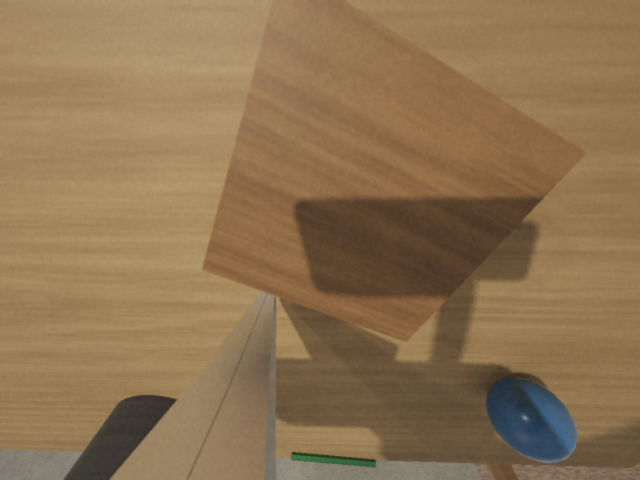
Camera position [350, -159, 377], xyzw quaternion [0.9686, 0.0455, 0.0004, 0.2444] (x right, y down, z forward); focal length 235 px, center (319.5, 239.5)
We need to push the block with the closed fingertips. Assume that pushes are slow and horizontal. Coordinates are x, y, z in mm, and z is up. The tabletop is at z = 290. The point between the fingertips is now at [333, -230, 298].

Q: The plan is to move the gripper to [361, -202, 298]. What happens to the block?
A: It slides, and turns counterclockwise by about 15° (seen from above).

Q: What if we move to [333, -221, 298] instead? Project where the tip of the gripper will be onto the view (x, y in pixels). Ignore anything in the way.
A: [270, 277]

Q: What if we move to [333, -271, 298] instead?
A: [271, 354]
